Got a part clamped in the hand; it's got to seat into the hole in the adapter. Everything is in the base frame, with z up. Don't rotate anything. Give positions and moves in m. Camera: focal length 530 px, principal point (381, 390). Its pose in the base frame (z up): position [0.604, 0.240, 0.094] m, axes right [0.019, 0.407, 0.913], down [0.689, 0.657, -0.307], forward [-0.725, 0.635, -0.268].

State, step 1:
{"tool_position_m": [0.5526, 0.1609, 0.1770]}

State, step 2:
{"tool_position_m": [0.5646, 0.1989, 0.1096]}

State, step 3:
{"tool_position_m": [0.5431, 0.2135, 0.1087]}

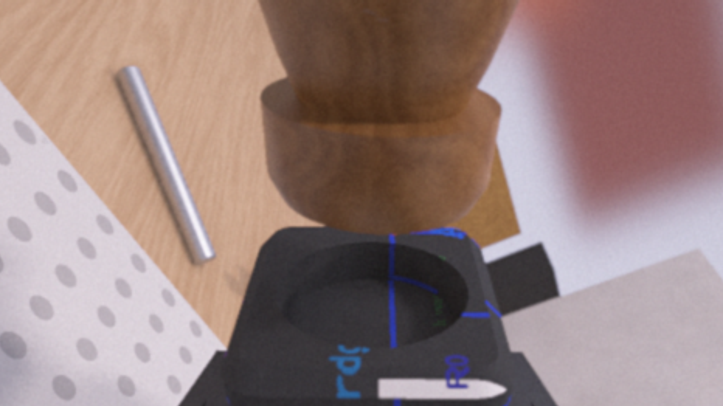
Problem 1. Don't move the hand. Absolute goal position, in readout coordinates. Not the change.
[0.5431, 0.2135, 0.1087]
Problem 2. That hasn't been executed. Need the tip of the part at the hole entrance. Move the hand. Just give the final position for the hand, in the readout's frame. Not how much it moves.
[0.5410, 0.2265, 0.1021]
